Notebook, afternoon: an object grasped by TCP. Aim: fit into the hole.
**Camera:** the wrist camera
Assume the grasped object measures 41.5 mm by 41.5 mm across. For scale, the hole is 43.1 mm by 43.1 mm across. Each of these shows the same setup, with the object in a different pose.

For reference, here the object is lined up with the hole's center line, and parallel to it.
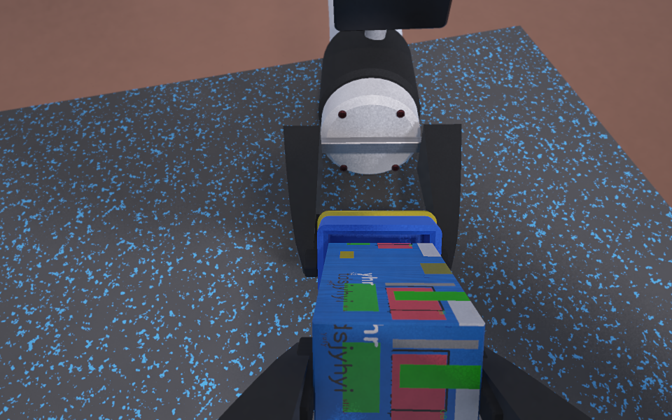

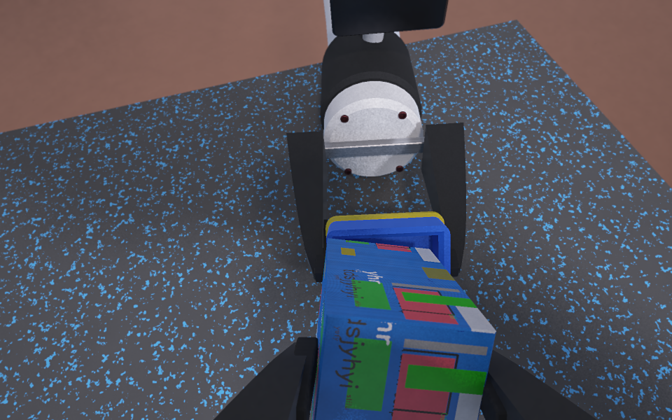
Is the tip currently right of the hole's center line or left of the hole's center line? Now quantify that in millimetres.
Left, 7.7 mm
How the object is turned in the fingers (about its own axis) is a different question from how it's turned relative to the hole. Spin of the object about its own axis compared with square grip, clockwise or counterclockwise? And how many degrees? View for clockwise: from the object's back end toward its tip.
Clockwise, 7 deg
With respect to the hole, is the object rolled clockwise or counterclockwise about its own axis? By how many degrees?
Clockwise, 10 deg
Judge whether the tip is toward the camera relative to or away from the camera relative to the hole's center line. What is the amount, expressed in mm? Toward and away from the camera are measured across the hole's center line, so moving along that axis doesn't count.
Toward, 2.8 mm
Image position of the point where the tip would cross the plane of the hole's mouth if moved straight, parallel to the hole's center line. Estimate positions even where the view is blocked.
[371, 283]

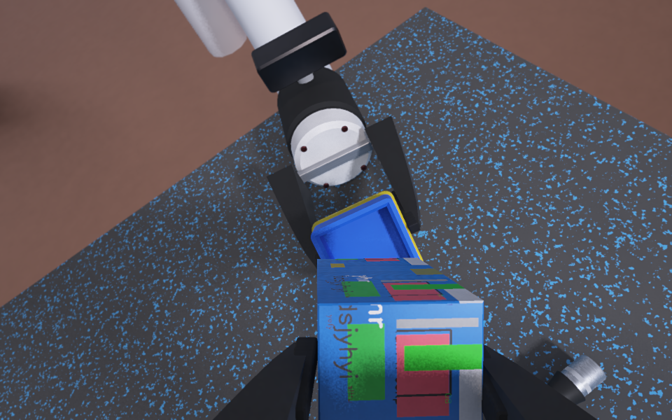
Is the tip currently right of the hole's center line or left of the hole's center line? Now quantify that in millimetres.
Left, 2.0 mm
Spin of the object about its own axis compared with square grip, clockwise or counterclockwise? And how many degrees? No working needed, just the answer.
0 deg
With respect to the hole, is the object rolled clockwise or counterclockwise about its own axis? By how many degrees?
Clockwise, 25 deg
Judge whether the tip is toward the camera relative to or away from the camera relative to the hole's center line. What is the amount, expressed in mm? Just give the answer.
Away, 1.3 mm
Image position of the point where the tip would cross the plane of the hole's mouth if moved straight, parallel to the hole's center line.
[365, 257]
